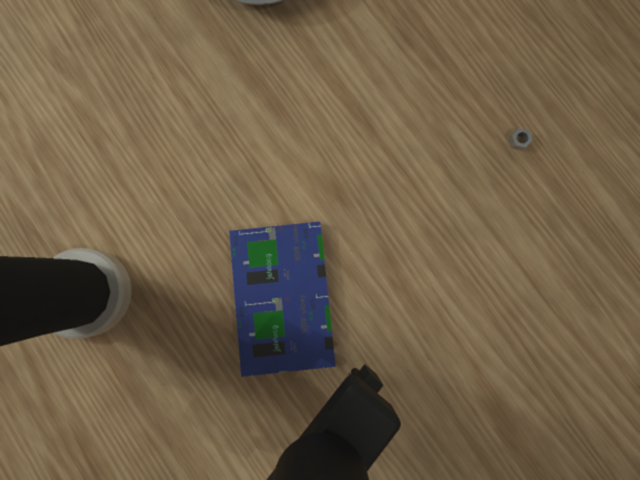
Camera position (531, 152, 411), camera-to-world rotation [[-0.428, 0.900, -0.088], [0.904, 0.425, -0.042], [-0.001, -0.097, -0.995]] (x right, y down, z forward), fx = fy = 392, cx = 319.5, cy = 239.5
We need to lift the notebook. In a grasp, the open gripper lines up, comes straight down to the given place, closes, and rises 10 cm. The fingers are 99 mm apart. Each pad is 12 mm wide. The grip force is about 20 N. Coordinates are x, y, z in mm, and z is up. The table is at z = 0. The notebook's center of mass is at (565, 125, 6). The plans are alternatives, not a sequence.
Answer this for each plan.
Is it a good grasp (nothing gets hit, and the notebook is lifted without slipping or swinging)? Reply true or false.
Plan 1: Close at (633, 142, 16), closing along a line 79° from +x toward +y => false
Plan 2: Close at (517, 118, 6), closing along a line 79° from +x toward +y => false
